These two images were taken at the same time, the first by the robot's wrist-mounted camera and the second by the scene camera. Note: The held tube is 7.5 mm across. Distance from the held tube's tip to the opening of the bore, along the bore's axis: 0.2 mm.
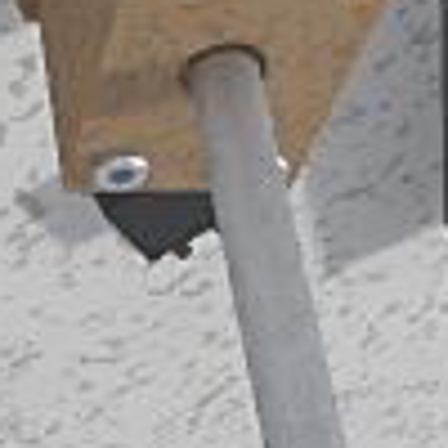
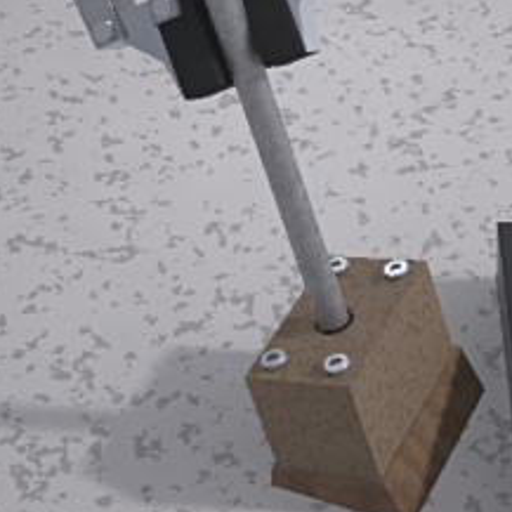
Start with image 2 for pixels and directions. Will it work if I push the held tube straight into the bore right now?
Yes. It's lined up and straight, so push it straight in.
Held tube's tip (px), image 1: (223, 74)
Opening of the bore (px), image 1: (223, 73)
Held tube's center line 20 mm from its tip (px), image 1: (257, 228)
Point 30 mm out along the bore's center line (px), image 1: (276, 312)
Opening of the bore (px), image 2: (333, 321)
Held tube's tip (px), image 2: (333, 320)
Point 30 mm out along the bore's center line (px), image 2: (298, 218)
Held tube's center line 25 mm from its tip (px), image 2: (304, 234)
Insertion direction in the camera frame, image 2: [0.25, 0.85, 0.46]
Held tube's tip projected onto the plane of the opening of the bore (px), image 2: (334, 321)
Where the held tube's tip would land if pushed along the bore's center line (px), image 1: (223, 73)
